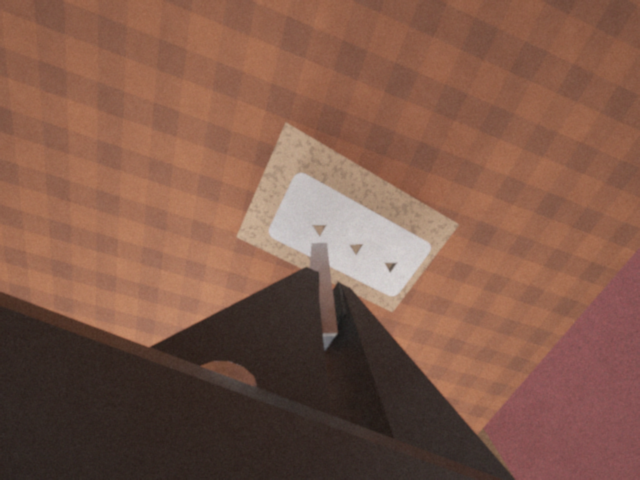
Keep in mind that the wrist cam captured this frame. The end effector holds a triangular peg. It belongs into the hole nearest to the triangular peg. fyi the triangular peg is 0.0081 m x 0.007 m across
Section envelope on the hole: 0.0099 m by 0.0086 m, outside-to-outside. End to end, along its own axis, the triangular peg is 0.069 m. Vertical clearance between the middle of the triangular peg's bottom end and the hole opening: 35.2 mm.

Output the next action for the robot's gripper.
It's lined up and straight, so guide it straight in.
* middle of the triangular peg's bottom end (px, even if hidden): [319, 246]
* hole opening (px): [319, 229]
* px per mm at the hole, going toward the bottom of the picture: 1.5
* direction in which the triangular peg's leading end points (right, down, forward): [0.00, -0.35, 0.94]
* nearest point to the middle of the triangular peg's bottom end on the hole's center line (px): [319, 246]
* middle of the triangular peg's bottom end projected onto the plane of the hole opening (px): [319, 229]
